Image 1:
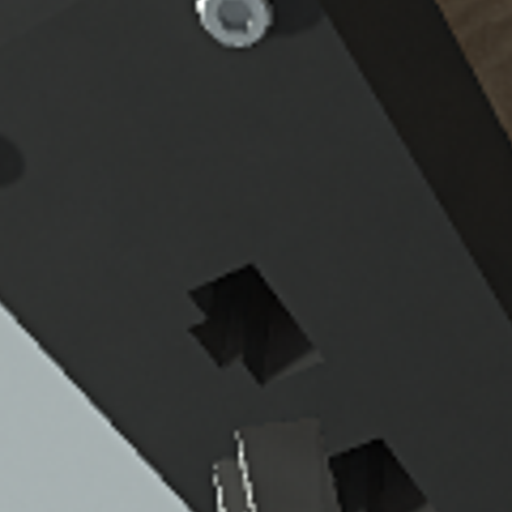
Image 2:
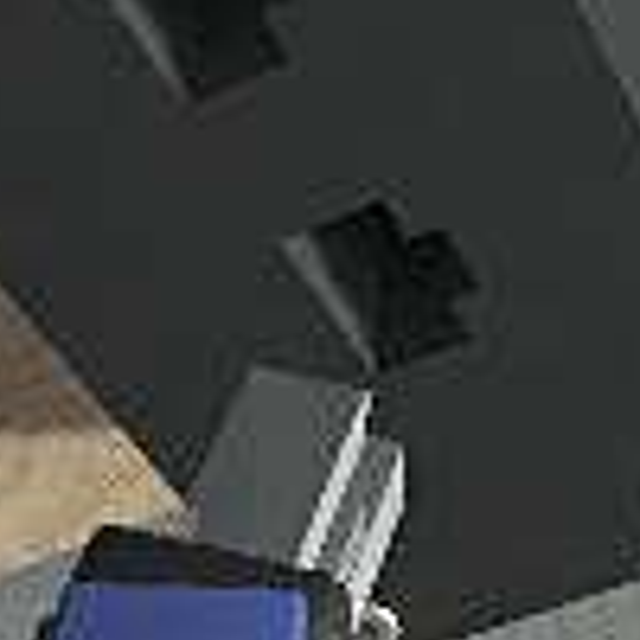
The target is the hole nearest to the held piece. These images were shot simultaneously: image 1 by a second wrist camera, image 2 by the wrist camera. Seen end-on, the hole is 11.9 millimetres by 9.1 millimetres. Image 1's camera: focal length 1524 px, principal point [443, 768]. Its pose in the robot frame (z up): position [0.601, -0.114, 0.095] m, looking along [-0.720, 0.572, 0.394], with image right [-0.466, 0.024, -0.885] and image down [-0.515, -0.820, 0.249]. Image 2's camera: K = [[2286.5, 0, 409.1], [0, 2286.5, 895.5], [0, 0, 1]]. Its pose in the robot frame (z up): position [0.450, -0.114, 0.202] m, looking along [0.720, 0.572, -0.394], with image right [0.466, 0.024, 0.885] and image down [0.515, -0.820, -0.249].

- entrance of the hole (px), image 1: [256, 327]
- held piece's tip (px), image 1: [280, 472]
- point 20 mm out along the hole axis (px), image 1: [234, 485]
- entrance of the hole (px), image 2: [378, 291]
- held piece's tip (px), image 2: [310, 452]
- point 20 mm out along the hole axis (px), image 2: [367, 529]
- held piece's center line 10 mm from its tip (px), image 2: [257, 578]
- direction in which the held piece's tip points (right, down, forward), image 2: [0.26, -0.79, 0.55]
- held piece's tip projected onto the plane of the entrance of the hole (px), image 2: [323, 263]
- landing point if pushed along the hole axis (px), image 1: [295, 346]

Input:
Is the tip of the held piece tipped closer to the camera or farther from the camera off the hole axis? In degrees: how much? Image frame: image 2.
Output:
closer, 1°

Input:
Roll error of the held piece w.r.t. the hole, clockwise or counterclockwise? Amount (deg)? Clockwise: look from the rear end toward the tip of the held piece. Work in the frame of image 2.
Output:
clockwise, 30°

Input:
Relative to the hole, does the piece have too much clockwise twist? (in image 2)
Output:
Yes.

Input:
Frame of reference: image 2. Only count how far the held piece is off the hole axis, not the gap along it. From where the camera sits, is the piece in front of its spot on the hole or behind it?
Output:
in front

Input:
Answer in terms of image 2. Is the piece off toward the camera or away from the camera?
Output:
toward the camera

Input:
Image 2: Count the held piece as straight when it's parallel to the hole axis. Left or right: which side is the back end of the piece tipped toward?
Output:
Left

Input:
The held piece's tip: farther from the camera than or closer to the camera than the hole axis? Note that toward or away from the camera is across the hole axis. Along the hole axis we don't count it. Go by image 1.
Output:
farther

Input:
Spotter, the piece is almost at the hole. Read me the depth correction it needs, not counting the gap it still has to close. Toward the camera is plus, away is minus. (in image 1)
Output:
+1.4 mm
